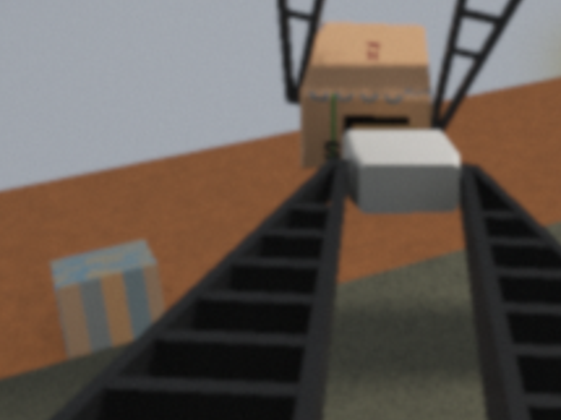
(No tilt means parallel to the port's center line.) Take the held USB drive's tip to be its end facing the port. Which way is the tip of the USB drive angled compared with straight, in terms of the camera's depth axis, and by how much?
Away from the camera, 9°
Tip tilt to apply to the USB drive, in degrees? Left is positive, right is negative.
-7°
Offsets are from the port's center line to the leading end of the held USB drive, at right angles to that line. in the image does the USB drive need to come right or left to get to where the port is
left
